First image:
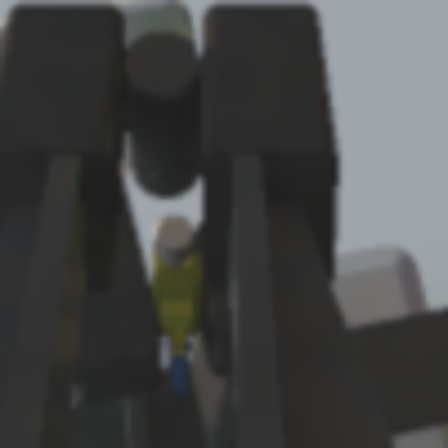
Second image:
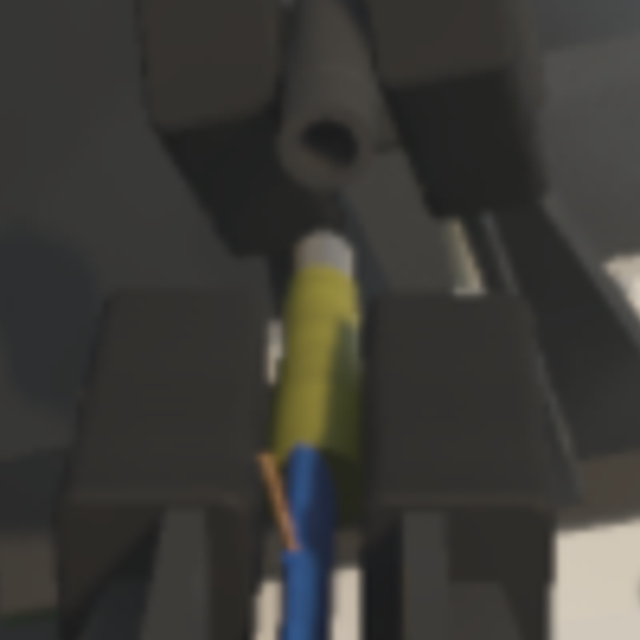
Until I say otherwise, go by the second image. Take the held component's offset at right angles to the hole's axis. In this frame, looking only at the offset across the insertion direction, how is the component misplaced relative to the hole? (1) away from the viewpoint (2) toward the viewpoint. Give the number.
1

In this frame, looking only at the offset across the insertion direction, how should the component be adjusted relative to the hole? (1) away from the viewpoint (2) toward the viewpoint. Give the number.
2

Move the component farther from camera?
No
